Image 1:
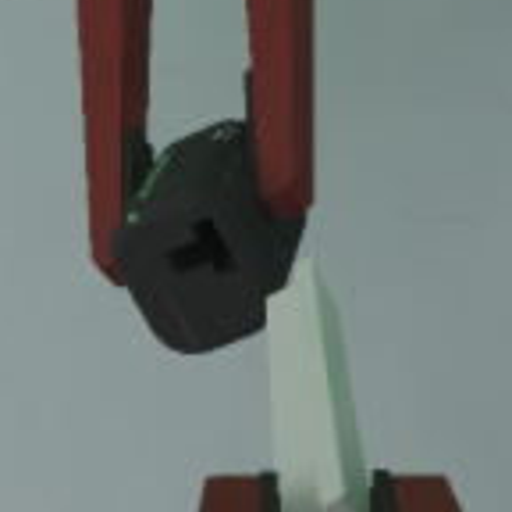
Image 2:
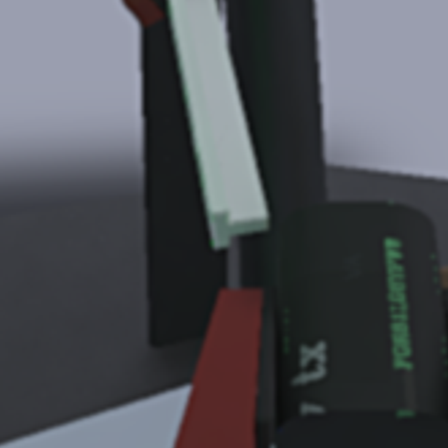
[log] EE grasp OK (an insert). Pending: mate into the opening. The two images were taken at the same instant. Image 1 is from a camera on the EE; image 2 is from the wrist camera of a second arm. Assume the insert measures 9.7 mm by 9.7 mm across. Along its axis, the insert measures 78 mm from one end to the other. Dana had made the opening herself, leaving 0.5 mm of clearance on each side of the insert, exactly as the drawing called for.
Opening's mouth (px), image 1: x=197, y=253
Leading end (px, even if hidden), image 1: x=297, y=293
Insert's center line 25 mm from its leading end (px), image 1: x=303, y=354
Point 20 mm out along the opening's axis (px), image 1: x=172, y=307
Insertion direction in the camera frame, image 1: [0.18, -0.37, 0.91]
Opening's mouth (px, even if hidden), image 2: x=334, y=234
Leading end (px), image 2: x=240, y=228
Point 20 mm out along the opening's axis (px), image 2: x=331, y=145
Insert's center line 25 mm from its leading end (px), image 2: x=219, y=127
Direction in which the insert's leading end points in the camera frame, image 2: [0.19, 0.65, -0.74]
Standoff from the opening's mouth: 9.3 mm
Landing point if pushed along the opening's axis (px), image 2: x=238, y=271
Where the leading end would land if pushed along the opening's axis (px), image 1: x=305, y=268

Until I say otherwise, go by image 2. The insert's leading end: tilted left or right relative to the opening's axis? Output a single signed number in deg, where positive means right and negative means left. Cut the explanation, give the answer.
11.9

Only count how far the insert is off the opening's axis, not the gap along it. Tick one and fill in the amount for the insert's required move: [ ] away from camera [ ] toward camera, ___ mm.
Toward camera, 10.0 mm

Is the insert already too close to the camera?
No

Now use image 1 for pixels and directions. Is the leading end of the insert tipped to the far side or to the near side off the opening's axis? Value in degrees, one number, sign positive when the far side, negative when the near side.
9.2

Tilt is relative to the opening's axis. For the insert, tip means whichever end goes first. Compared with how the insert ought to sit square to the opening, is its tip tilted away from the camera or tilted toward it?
Away from the camera

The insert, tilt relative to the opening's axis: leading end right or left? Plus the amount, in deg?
7.6 deg left

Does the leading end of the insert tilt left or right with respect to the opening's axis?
Left
